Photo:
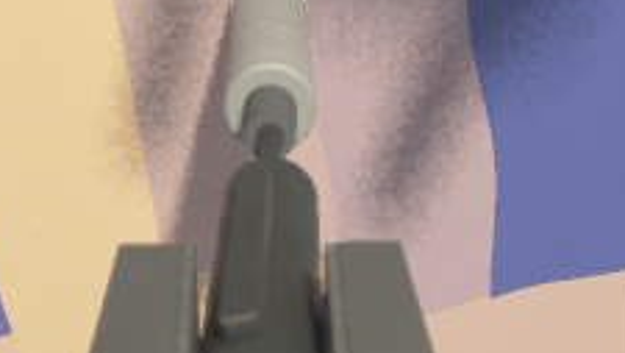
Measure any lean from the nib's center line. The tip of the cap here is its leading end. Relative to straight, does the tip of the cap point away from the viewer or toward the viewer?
away
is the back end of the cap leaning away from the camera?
no
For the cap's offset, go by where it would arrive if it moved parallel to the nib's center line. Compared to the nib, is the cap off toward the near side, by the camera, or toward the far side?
Toward the far side, 1.9 mm.
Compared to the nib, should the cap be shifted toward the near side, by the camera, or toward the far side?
Toward the near side, 1.9 mm.
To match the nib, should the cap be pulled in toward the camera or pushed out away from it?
Pulled in
